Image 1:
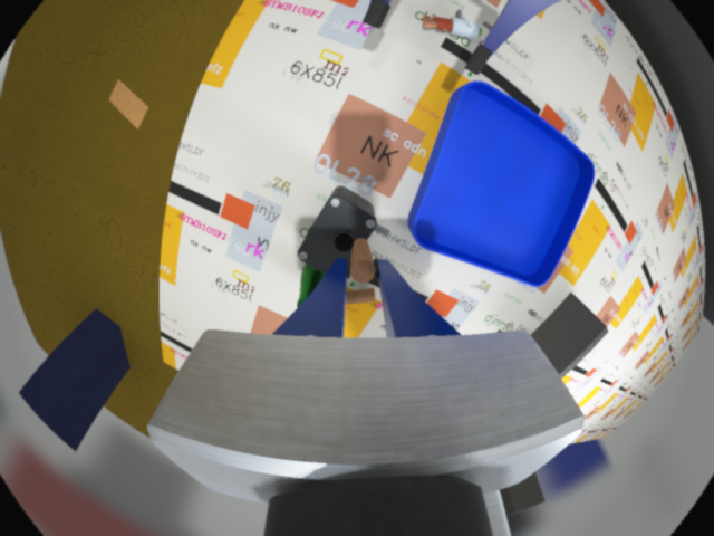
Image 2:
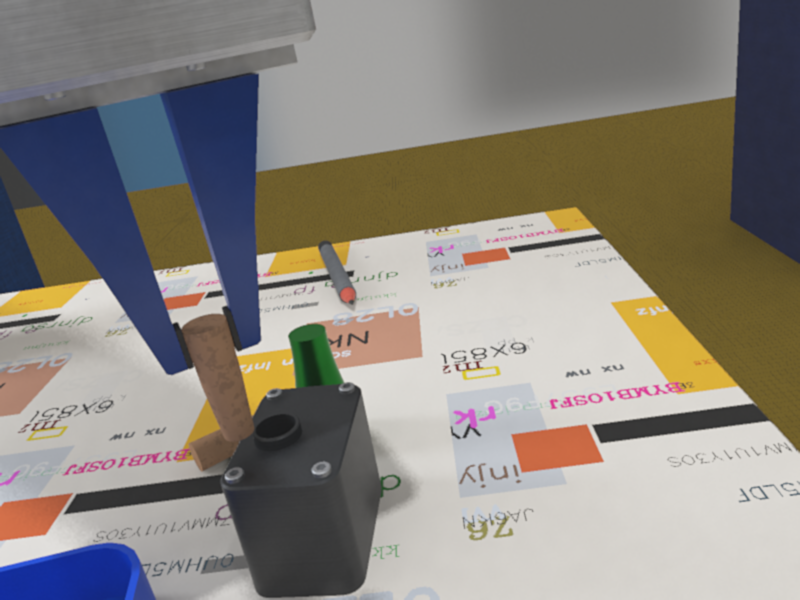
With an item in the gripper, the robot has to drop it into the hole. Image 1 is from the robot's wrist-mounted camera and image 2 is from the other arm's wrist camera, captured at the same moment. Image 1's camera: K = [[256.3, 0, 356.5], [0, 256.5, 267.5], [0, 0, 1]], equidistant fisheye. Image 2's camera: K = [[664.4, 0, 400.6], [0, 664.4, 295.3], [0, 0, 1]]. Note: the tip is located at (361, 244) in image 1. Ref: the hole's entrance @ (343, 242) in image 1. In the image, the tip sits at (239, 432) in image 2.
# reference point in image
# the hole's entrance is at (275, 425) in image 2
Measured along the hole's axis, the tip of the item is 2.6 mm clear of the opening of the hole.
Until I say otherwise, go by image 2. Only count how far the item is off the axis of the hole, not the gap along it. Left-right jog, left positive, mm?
-12.1 mm
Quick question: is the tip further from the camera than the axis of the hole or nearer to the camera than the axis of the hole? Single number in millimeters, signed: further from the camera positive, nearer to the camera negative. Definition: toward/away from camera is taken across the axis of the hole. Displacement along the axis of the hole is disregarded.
-0.8
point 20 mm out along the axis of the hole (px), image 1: (342, 253)
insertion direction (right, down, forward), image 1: [0.01, -0.45, 0.90]
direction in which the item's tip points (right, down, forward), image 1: [-0.01, -0.44, 0.90]
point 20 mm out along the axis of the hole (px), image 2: (261, 375)
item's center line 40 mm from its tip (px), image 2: (204, 327)
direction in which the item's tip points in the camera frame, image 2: [0.17, 0.90, 0.41]
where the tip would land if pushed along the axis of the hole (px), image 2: (241, 438)
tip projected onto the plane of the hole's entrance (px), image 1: (360, 243)
